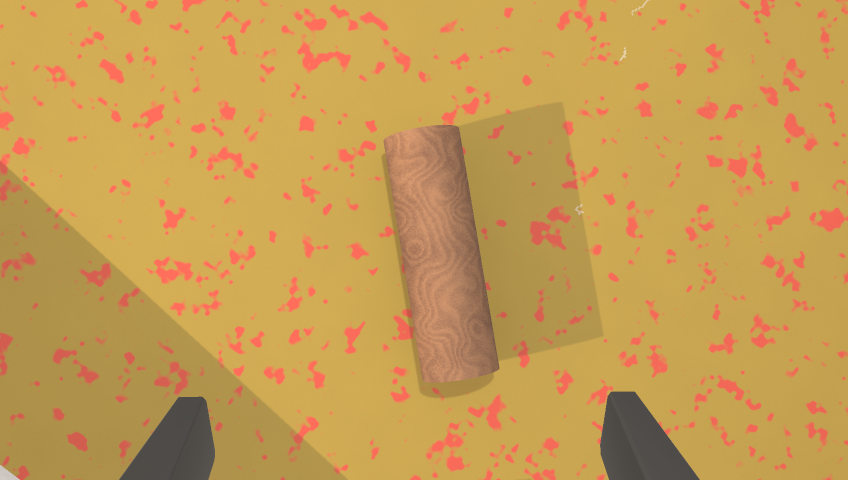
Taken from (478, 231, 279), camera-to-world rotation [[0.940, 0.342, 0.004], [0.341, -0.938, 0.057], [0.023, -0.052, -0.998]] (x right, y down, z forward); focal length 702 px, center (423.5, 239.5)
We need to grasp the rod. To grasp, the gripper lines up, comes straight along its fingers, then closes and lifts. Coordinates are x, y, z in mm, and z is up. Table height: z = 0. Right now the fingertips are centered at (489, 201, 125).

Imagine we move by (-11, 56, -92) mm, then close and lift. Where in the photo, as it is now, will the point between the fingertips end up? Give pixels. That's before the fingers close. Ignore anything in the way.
(433, 206)

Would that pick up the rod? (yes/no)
no
